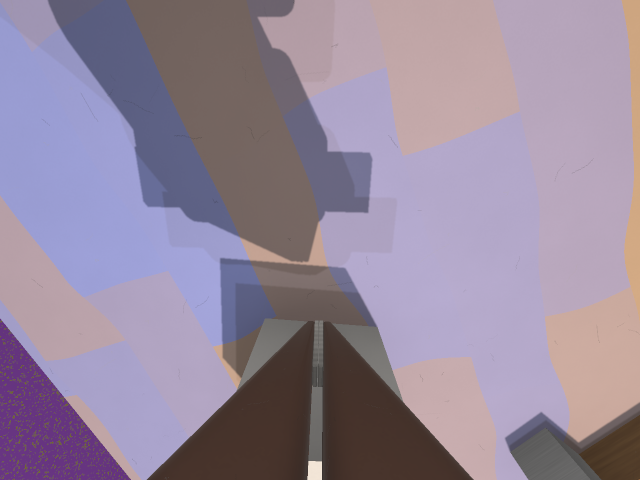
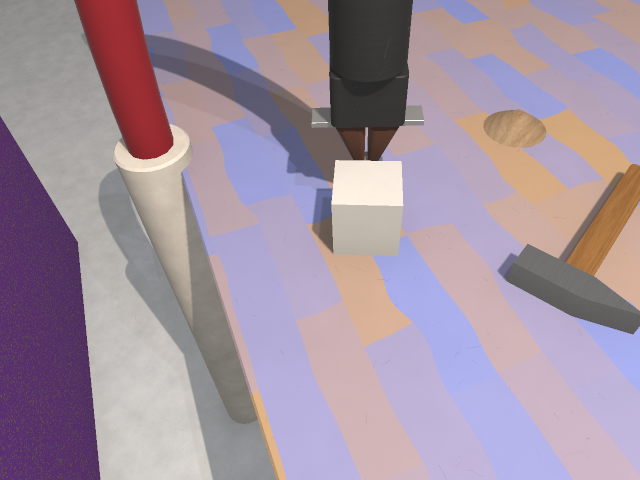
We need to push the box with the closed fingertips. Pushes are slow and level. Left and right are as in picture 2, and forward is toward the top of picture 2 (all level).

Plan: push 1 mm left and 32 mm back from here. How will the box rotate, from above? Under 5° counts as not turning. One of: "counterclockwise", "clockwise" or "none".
none
